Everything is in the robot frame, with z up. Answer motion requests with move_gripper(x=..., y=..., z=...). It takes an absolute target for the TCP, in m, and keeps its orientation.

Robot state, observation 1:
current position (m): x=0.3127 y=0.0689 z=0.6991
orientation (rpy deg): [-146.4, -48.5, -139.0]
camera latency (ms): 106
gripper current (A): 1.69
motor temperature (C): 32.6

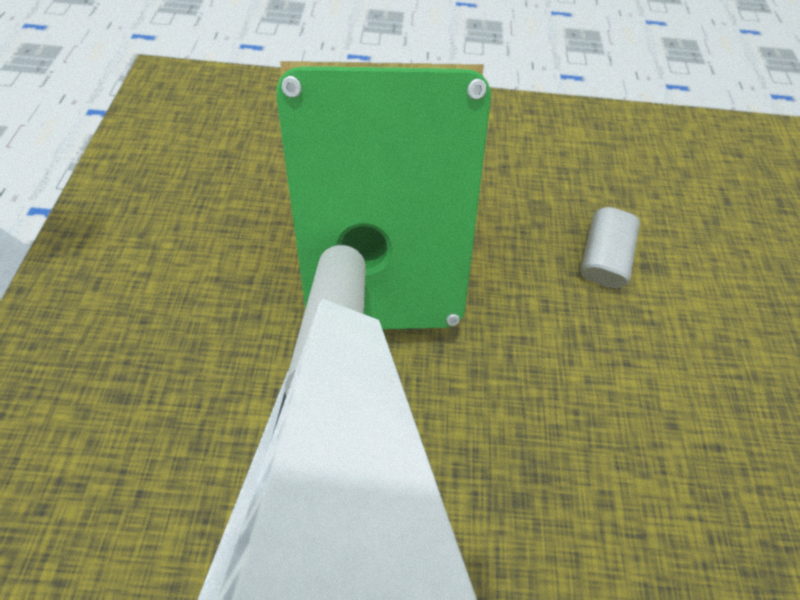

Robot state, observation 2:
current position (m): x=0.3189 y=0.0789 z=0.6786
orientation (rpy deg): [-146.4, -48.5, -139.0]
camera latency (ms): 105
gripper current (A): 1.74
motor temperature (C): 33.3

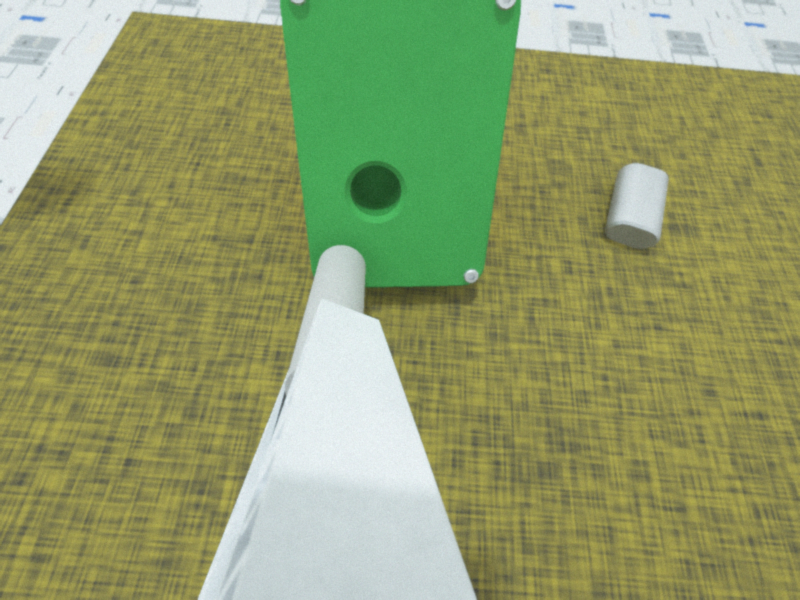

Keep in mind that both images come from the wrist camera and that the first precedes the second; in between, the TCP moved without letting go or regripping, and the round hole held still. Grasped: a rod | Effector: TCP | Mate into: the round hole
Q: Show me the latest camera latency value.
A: 105 ms
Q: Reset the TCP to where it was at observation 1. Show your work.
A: Now at x=0.3189 y=0.0789 z=0.6786
Move by x=-0.0062 y=-0.0100 z=0.0205
x: 0.3189 - 0.0062 = 0.3127
y: 0.0789 - 0.0100 = 0.0689
z: 0.6786 + 0.0205 = 0.6991
=> move_gripper(x=0.3127, y=0.0689, z=0.6991)
